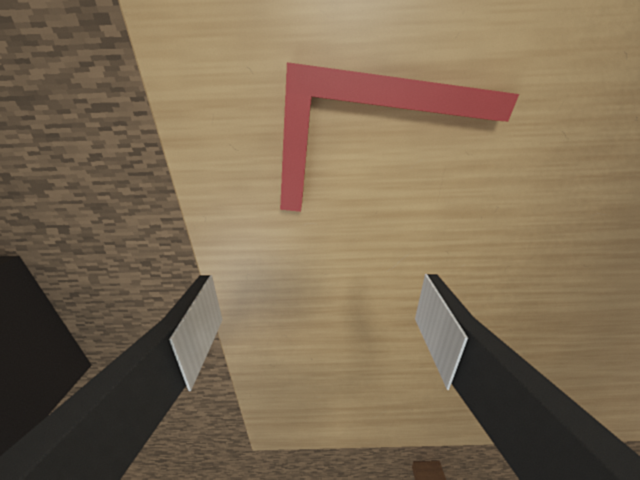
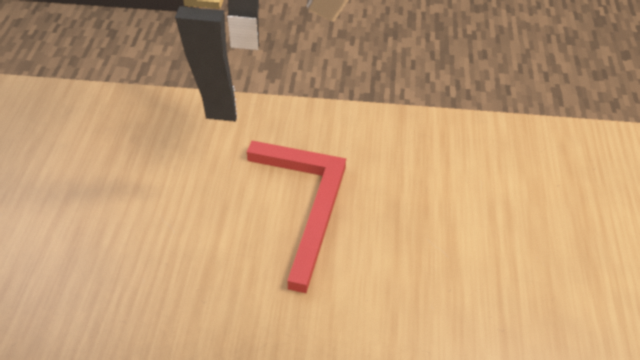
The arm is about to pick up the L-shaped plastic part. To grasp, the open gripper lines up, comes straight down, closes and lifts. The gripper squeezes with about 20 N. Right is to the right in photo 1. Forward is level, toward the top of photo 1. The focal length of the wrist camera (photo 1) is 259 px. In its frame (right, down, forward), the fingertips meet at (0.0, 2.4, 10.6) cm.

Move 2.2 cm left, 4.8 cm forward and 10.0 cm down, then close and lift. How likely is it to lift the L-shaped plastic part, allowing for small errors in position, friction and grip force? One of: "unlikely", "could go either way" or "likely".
likely

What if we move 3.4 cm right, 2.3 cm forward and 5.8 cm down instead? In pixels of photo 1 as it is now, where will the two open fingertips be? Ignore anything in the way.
(305, 199) and (450, 199)
